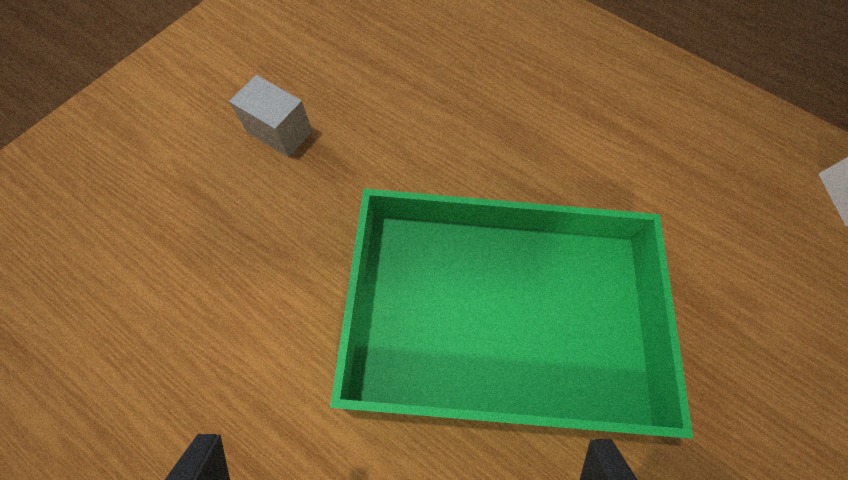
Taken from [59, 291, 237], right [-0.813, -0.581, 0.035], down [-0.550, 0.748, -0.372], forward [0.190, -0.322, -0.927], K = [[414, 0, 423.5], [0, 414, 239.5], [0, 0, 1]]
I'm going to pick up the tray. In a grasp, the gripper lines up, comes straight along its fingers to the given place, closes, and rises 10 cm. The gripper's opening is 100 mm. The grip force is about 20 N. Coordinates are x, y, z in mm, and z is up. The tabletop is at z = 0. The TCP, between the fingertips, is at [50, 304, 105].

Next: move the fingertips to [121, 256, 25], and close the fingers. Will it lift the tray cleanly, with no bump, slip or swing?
Yes.
